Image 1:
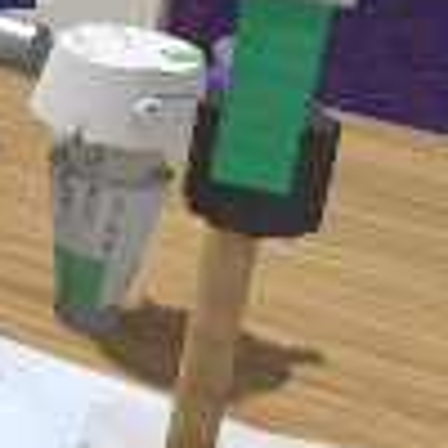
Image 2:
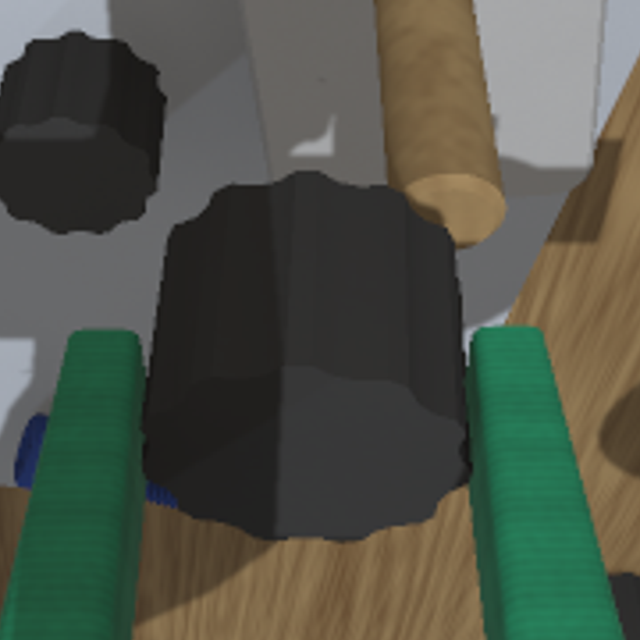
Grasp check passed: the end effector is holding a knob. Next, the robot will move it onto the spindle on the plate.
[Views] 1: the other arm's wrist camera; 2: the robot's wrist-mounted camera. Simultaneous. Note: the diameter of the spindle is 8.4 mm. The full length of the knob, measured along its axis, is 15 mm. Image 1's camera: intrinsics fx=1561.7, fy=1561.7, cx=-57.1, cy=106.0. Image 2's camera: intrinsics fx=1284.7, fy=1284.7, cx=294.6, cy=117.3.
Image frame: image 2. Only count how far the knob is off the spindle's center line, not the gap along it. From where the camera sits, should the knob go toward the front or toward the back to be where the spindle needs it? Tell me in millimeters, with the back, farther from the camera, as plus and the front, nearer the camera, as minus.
-1.7 mm
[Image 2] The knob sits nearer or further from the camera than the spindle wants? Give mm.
Further, 1.7 mm.
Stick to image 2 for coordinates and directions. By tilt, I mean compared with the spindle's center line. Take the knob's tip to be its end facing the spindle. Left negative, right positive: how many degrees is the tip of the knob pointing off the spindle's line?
2°
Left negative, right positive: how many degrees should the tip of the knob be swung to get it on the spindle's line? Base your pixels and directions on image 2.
-2°
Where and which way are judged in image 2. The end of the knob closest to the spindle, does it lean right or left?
It leans right.
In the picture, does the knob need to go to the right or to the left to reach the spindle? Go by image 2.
It needs to go to the right.
